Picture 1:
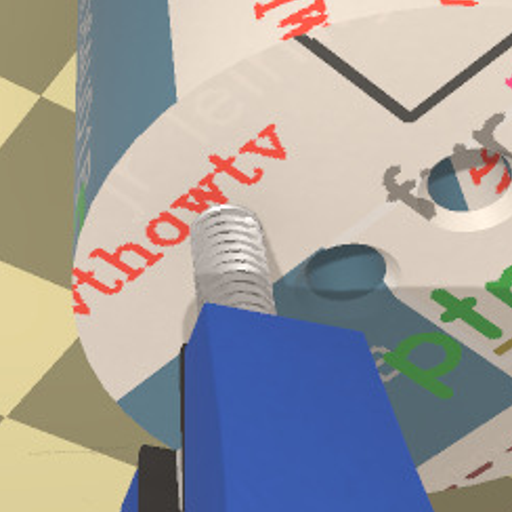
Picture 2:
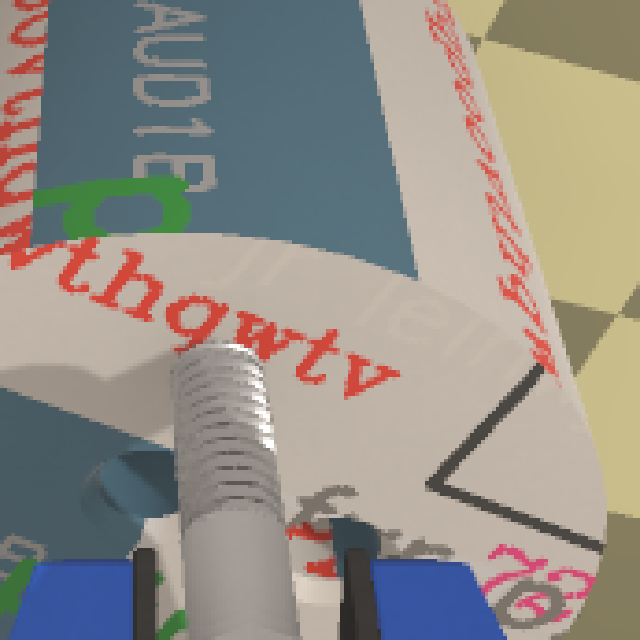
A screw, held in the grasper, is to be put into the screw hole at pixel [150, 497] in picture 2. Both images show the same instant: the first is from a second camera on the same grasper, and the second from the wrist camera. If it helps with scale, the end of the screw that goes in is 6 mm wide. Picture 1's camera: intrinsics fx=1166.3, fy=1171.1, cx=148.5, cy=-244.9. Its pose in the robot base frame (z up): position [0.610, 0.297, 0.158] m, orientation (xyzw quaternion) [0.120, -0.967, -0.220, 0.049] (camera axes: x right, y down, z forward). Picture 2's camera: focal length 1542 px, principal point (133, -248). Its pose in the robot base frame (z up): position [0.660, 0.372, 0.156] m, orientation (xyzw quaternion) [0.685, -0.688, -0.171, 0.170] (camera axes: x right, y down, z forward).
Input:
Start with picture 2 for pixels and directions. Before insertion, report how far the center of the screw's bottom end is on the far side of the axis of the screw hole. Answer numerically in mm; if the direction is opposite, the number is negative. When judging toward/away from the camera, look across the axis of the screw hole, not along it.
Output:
-11.9
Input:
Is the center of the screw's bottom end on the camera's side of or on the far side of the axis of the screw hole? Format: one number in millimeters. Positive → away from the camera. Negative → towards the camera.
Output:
-11.9
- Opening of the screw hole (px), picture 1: (347, 282)
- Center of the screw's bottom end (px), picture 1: (225, 229)
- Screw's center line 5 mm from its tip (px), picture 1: (232, 279)
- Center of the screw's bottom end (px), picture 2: (217, 372)
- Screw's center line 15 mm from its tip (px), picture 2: (240, 605)
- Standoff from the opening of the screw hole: 0.2 mm
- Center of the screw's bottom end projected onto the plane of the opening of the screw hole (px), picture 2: (217, 368)
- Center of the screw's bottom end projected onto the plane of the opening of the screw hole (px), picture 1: (225, 226)
